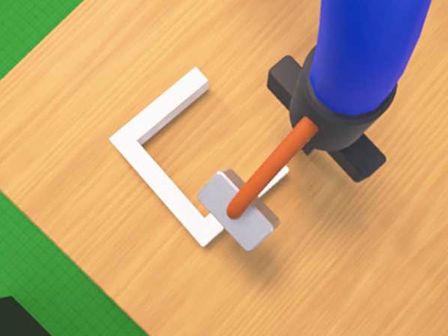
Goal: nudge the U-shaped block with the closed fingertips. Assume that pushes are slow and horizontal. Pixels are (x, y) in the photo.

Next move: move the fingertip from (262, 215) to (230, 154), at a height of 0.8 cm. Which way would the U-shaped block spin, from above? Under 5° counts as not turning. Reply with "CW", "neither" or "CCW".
CCW
